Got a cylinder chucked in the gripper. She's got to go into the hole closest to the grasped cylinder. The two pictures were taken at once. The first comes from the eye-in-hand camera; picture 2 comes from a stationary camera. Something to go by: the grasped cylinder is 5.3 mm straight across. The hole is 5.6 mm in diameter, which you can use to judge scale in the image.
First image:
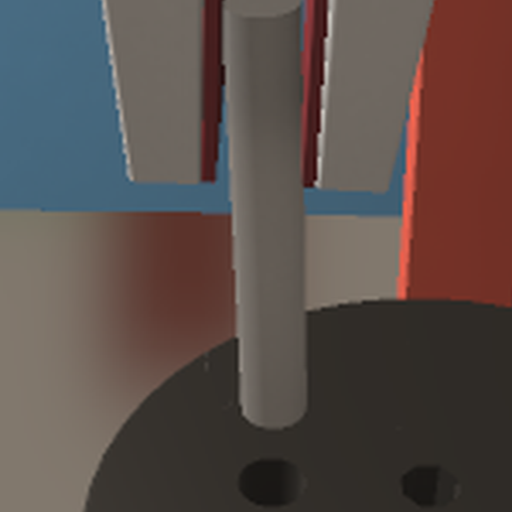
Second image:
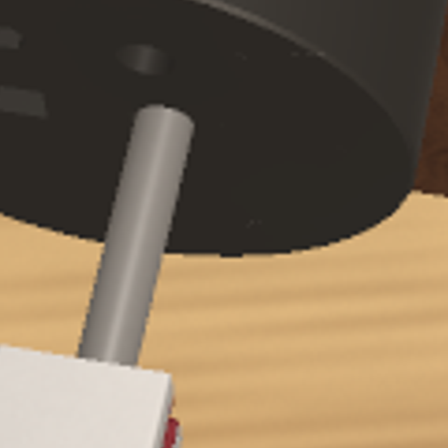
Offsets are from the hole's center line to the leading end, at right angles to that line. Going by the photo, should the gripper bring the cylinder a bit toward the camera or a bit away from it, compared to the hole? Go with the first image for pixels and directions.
A bit toward the camera, 3.1 mm.
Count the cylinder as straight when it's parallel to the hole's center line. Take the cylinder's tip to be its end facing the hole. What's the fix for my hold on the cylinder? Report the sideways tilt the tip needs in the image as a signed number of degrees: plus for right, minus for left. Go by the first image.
-2°
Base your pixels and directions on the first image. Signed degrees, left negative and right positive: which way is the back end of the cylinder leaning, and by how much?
-2°
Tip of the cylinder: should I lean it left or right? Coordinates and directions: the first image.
Left.
